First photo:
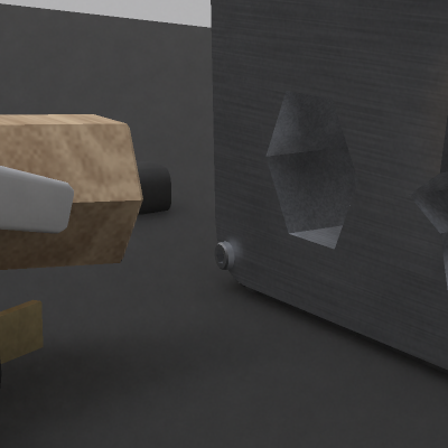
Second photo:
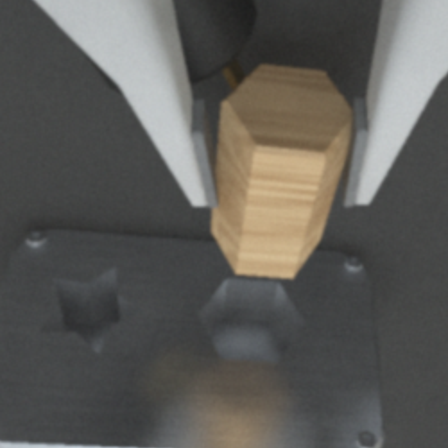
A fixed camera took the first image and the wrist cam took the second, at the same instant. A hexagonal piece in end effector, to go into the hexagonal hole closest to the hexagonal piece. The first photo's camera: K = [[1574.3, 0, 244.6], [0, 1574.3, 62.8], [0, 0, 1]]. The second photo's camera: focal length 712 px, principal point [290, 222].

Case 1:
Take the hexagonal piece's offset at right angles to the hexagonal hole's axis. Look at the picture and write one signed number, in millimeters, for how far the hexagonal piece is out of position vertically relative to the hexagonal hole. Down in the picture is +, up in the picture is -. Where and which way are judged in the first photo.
-1 mm
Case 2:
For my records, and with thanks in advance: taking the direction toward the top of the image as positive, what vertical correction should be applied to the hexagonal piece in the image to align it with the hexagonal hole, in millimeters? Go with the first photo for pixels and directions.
-1 mm
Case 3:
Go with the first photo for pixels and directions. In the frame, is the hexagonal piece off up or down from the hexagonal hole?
up
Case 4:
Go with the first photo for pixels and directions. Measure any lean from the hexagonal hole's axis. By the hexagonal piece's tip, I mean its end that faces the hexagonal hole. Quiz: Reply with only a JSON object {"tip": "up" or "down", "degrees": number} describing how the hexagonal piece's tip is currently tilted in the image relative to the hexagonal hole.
{"tip": "down", "degrees": 4.7}
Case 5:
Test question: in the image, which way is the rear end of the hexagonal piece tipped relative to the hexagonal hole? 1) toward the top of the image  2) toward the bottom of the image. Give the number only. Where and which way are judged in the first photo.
1
